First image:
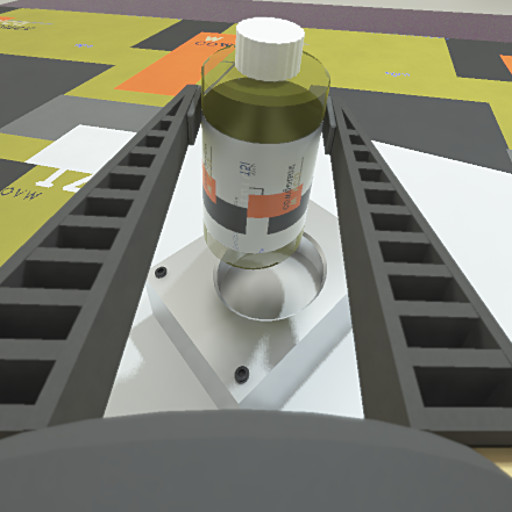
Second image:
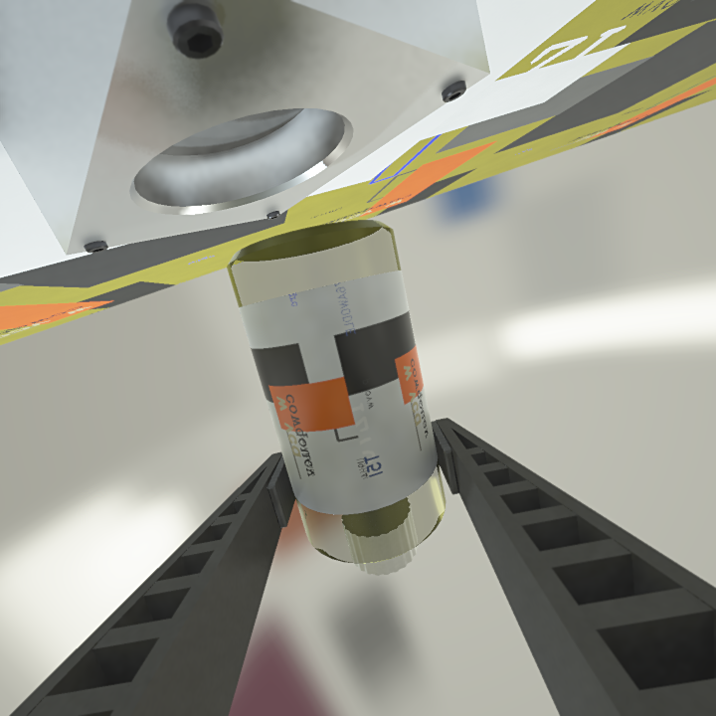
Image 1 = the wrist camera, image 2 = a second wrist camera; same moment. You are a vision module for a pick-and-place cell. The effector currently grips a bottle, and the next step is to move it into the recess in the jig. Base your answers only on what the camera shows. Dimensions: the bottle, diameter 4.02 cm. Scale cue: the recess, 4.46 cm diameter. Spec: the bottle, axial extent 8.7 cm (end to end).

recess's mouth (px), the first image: (270, 266)
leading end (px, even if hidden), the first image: (253, 228)
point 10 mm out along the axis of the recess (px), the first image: (269, 249)
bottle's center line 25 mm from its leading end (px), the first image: (257, 183)
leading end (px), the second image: (310, 243)
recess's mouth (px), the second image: (250, 172)
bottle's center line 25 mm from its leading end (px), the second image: (334, 343)
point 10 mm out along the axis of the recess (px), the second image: (269, 219)
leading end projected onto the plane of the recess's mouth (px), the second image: (281, 167)
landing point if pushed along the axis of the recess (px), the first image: (256, 257)
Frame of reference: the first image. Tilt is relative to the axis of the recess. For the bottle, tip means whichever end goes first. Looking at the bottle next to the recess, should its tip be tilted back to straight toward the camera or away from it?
Its tip should be tilted back toward the camera.
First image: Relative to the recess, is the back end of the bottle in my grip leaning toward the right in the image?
Yes
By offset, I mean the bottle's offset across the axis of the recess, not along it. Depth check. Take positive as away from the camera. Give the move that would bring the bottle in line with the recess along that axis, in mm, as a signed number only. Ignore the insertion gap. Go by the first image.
-5.0
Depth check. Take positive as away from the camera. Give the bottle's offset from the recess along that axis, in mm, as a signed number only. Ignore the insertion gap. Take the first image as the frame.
+5.0
